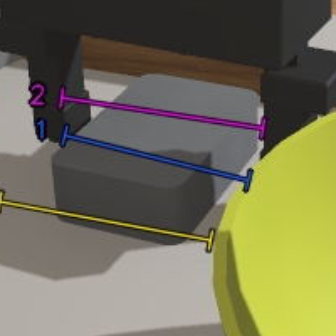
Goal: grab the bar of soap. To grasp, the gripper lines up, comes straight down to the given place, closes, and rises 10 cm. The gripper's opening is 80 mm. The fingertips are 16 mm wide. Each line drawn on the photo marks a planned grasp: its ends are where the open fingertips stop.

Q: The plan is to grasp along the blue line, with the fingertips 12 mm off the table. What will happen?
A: It's held firmly, and lifts cleanly.
